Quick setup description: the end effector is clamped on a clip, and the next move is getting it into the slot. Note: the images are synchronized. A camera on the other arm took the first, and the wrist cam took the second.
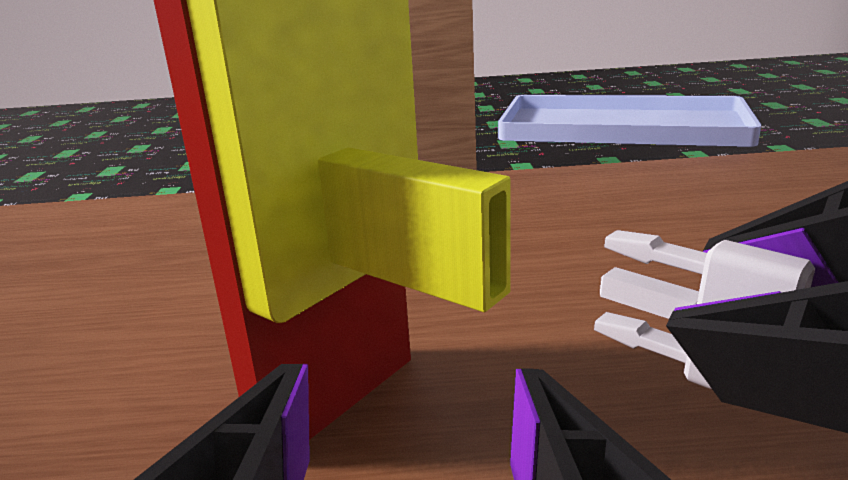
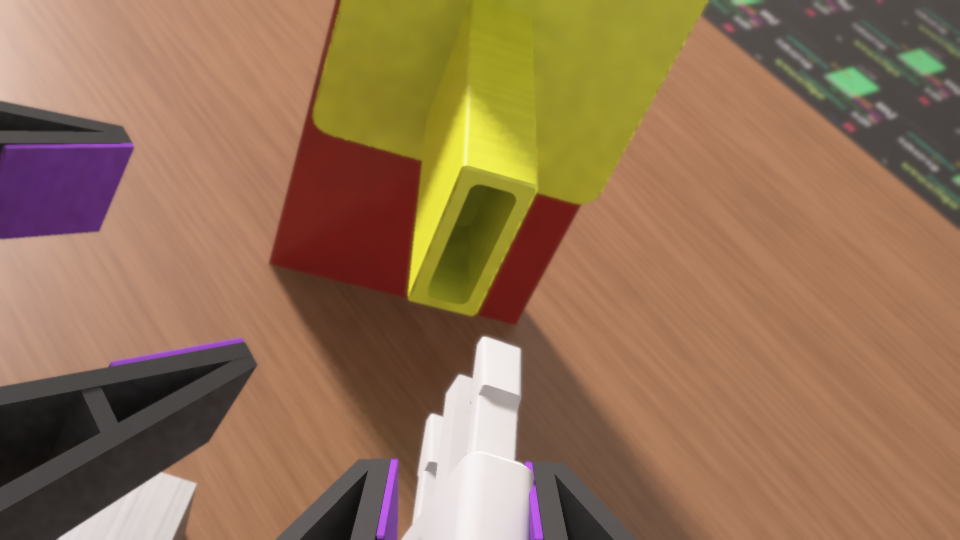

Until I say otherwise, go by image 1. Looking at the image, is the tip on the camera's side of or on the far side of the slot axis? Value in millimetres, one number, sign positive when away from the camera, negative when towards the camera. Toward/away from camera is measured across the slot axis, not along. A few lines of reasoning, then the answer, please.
Image 1: tip at (605, 281), slot at (498, 245)
Image 2: tip at (471, 387), slot at (469, 248)
Let g be the gap along the axis, d the offset away from image 1's camera, and s the offset downward in image 1
s ≈ 1.4 mm
In image 1 it looks 21.6 mm out along the axis: 0.88 g + 0.48 d = 21.6
In image 2 it looks 1.0 mm across the axis (right is positive): 0.7 d - 0.72 s = 1.0
Solving: g = 23.0 mm, d = 2.9 mm
So: 2.9
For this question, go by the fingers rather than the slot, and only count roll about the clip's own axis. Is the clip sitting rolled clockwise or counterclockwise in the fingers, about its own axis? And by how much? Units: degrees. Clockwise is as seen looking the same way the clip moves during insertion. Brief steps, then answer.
Across its tip, its midline runs from (600, 325) to (611, 233)
Square in the fingers, that would run from (608, 316) to (602, 242)
So it's rolled about 22° clockwise
So: clockwise, 22°
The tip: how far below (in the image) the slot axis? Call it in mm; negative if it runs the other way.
1.4
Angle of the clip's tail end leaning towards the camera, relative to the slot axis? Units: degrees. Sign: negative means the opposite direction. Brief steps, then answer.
If it were straight, the clip would be seen about 71° from end-on
It's seen about 69° from end-on
Its tail end leans 71 - 69 = 2° towards the camera, so its tip points away from the camera
So: 2
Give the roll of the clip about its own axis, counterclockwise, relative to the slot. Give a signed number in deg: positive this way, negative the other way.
-4
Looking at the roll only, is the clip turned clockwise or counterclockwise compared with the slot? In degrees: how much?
clockwise, 4°
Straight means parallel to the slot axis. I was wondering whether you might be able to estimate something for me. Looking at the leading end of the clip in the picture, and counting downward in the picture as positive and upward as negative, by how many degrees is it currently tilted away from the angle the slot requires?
-2°
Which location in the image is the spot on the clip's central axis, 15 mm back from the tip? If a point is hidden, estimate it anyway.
(683, 305)
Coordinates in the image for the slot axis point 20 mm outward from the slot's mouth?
(587, 268)
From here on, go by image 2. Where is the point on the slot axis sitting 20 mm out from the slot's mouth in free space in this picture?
(464, 353)
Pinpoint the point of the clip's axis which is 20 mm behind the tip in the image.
(457, 525)
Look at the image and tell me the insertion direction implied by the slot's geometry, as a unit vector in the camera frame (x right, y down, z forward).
[0.02, -0.70, 0.72]
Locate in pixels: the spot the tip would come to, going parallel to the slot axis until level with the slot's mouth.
(475, 264)
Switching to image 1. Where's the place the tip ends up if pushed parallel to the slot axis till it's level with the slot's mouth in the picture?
(502, 254)
